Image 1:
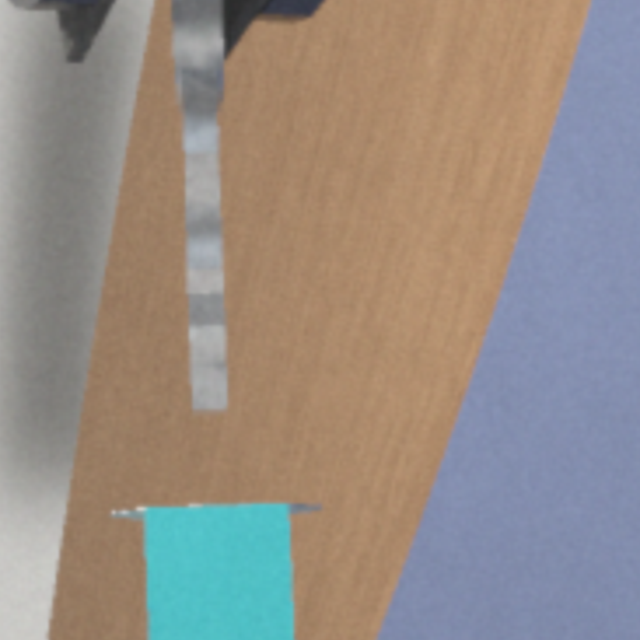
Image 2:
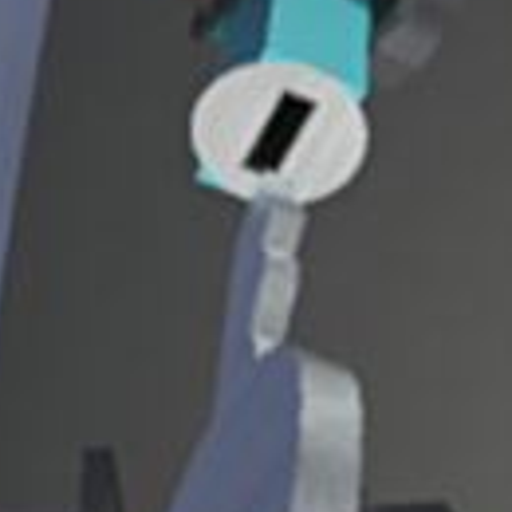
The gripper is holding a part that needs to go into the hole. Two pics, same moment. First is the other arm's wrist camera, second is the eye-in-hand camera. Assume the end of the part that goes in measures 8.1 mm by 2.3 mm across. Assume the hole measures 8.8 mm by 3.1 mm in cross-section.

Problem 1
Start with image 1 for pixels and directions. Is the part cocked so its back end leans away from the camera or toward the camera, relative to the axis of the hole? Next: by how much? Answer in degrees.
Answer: 0°

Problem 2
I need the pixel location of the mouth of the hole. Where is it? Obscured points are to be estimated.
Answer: [216, 512]

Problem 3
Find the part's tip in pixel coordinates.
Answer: [210, 411]

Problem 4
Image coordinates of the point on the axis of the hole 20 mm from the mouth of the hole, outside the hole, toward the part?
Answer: [207, 221]

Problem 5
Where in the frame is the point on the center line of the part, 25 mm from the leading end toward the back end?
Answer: [199, 67]

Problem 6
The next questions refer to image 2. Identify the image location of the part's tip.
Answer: [275, 187]

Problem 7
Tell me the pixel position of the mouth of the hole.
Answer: [278, 135]

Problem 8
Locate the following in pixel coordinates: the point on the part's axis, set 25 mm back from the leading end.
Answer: [249, 432]

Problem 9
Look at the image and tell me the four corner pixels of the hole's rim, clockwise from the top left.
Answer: [284, 87], [319, 102], [273, 180], [239, 166]

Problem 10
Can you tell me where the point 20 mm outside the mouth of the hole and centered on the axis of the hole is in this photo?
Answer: [259, 304]

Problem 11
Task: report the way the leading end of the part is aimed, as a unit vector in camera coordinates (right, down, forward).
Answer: [0.04, -0.49, 0.87]

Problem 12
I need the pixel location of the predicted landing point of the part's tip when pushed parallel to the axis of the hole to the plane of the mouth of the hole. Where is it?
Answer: [280, 136]

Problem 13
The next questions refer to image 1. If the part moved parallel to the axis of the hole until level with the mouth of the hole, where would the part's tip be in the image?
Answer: [213, 512]
